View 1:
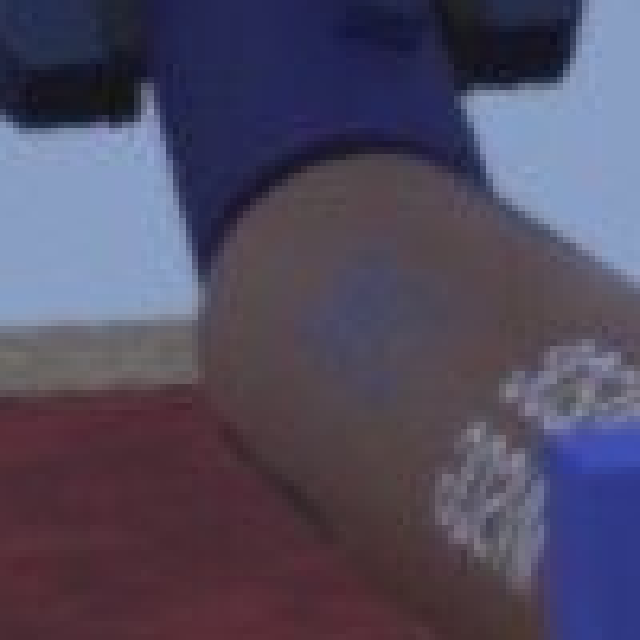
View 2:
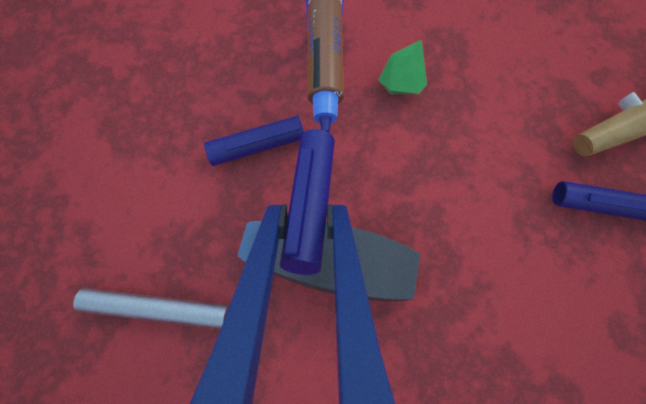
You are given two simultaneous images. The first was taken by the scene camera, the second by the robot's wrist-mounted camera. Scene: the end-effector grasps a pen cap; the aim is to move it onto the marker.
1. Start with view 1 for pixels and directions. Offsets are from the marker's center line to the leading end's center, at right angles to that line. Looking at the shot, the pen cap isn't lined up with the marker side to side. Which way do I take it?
Left
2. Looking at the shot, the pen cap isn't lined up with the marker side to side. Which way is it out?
Right
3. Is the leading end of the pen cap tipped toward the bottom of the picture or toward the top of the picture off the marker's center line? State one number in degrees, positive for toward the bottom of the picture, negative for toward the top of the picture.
14
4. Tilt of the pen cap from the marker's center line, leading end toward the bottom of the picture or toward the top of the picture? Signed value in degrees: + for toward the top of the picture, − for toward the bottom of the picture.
-14
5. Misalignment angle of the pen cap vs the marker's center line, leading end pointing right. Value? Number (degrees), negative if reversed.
-5
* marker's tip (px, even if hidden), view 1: (300, 278)
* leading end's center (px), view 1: (356, 272)
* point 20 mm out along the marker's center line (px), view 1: (215, 212)
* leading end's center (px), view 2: (317, 139)
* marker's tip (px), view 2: (325, 132)
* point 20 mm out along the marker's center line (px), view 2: (325, 178)
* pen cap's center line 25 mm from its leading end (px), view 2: (310, 192)
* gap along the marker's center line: 3.2 mm
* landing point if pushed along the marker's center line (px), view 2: (317, 132)
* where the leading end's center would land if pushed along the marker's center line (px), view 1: (371, 283)
